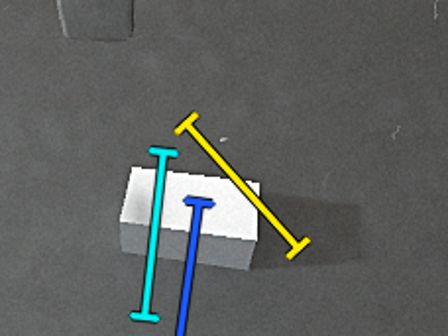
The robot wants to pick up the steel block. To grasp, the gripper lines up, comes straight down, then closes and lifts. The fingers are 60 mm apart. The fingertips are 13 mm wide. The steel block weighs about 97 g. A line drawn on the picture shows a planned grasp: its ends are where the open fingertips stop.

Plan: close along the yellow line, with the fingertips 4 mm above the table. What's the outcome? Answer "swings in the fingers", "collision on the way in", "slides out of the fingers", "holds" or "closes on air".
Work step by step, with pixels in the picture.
Open fingertips: (186, 123) and (298, 248)
Way in: clear.
The fingers overlap it by 12 mm from their tips.
They meet a corner or a slope.
That's too steep for friction to hold.
Answer: slides out of the fingers
